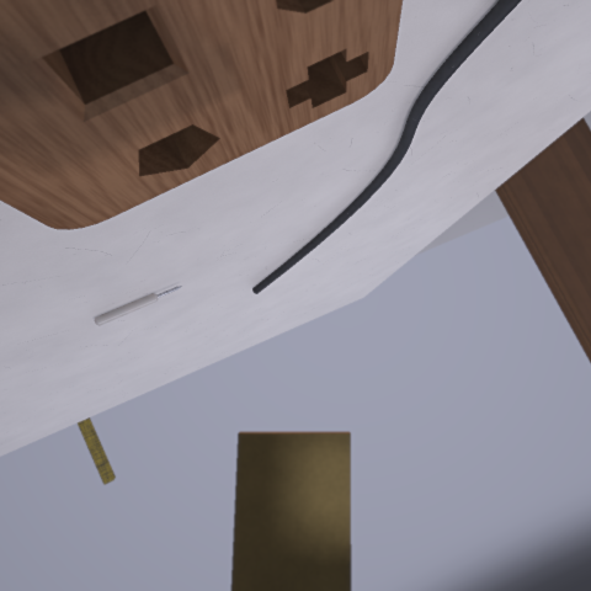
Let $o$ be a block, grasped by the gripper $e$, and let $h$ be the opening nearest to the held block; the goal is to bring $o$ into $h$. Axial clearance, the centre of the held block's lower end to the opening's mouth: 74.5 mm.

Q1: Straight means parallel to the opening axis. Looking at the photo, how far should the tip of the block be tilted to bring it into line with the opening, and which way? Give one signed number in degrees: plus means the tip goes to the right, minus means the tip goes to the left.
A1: -27°
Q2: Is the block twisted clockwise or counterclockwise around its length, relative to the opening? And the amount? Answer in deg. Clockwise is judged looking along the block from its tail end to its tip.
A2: 2° clockwise
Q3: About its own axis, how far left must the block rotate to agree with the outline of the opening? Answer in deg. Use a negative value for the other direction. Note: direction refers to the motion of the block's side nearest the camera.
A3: 2
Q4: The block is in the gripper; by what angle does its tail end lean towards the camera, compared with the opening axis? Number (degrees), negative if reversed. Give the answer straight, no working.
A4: 5
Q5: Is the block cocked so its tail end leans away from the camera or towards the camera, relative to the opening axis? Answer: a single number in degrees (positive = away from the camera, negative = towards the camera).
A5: -5
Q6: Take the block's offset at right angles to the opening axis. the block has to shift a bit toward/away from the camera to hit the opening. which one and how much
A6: toward, 6.9 mm
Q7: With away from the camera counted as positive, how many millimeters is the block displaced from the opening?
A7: 6.9 mm
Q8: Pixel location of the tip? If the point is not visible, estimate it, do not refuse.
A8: (298, 434)
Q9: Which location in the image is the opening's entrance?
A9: (116, 68)
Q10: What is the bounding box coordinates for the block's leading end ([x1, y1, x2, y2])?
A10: [237, 431, 351, 437]
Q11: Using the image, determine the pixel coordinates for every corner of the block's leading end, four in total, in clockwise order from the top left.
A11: (237, 431), (351, 431), (350, 437), (253, 437)
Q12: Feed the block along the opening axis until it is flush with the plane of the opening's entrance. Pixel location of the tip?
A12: (130, 85)
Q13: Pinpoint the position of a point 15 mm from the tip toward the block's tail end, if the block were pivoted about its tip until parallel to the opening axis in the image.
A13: (335, 512)
